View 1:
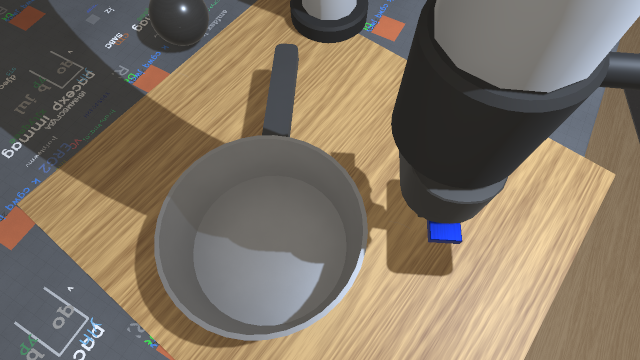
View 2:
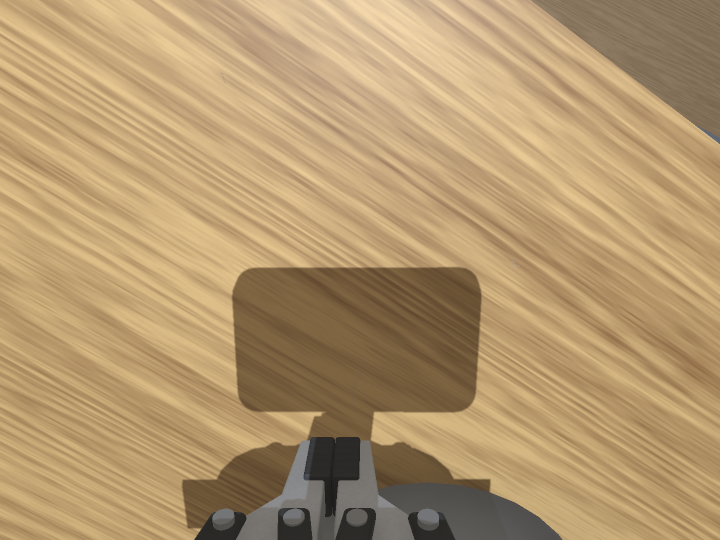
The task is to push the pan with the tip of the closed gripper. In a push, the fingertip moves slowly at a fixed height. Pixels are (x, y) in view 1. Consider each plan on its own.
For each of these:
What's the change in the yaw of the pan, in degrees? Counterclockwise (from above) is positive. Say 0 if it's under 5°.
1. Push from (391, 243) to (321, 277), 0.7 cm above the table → -15
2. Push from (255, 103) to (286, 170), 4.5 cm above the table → -17
